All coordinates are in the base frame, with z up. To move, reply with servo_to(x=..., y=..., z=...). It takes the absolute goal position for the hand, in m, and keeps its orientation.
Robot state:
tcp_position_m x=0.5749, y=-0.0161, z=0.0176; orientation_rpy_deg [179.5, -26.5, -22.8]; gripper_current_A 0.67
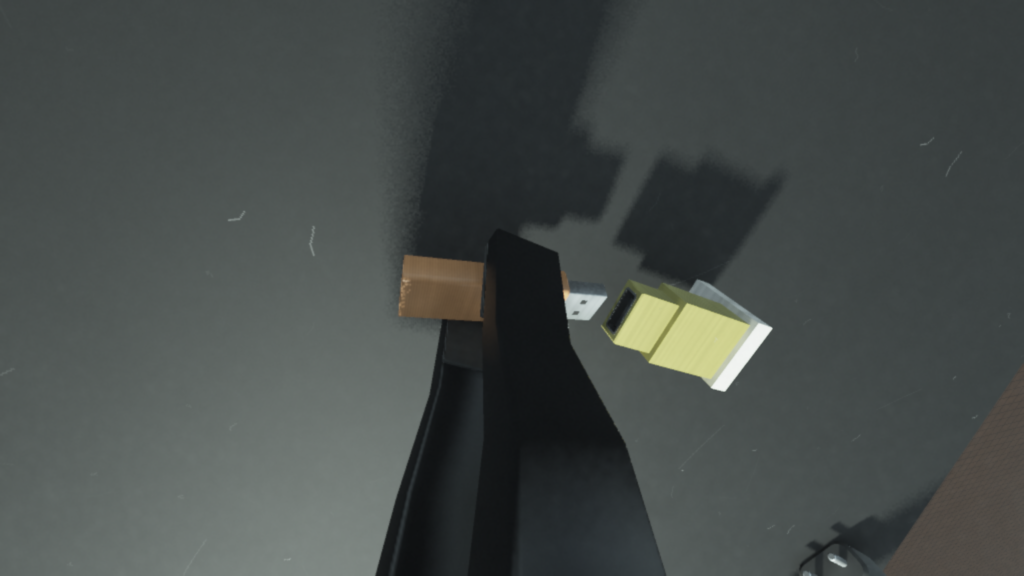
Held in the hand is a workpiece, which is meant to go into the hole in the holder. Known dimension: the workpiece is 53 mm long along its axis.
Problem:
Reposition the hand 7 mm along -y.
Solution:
servo_to(x=0.5749, y=-0.0231, z=0.0176)
